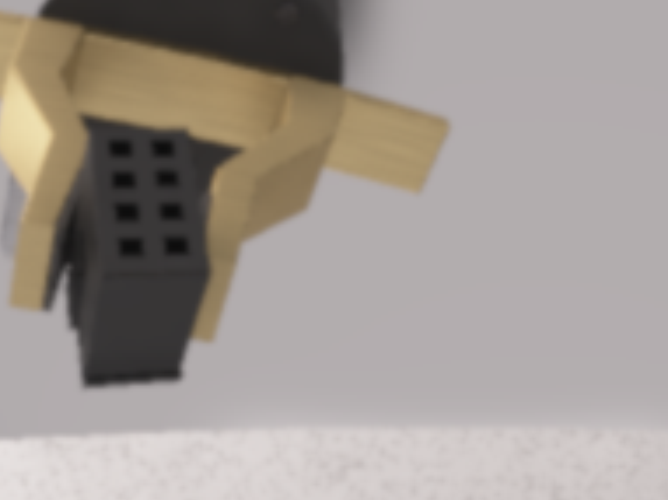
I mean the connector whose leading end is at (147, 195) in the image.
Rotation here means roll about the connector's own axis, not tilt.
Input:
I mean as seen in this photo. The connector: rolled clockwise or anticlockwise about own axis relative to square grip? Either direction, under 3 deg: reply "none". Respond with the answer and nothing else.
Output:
anticlockwise
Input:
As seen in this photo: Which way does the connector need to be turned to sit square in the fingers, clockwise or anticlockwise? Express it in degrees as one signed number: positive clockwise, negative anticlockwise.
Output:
+17
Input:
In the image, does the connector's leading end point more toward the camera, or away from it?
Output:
toward
